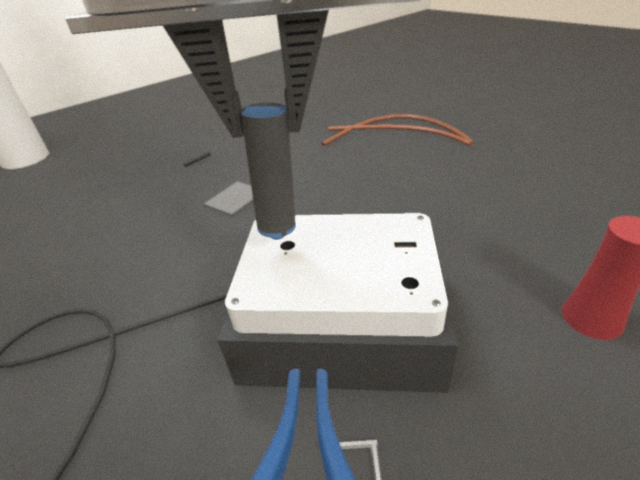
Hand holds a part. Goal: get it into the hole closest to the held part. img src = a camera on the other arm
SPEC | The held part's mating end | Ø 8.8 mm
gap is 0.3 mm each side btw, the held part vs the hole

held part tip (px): [277, 235]
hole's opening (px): [287, 245]
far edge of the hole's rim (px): [286, 240]
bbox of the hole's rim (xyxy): [279, 240, 295, 250]
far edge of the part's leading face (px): [276, 231]
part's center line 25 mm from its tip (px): [273, 196]
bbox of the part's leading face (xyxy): [270, 231, 285, 240]
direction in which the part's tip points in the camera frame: [0.02, 0.81, 0.59]
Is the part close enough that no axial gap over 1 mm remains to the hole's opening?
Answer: no
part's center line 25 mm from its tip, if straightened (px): [270, 197]
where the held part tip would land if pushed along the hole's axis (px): [281, 255]
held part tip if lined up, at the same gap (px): [284, 226]
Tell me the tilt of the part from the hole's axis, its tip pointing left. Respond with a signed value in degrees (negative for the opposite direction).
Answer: +4
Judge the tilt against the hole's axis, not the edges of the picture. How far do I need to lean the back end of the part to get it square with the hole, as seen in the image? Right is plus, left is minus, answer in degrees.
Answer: -4°
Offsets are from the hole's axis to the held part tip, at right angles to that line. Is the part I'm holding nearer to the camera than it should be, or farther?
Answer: It's nearer than it should be.
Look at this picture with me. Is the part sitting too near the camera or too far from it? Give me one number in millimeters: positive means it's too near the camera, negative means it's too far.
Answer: +7.7 mm
